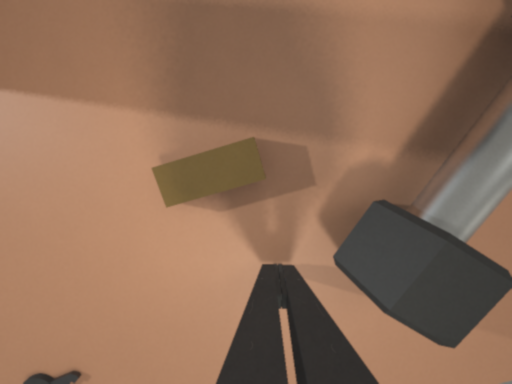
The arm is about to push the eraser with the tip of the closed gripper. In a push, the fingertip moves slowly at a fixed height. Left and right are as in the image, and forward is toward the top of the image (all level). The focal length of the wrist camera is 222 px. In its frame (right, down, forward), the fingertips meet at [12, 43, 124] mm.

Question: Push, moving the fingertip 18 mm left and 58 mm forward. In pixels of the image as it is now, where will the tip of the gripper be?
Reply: [243, 163]

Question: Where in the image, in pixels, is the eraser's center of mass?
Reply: [211, 172]

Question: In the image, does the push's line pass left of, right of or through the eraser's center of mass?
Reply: Right of it

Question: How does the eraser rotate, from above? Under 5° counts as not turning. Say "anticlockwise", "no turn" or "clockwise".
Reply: anticlockwise

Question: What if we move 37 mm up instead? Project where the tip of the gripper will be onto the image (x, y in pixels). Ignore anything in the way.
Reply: [284, 319]

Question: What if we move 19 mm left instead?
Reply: [244, 268]
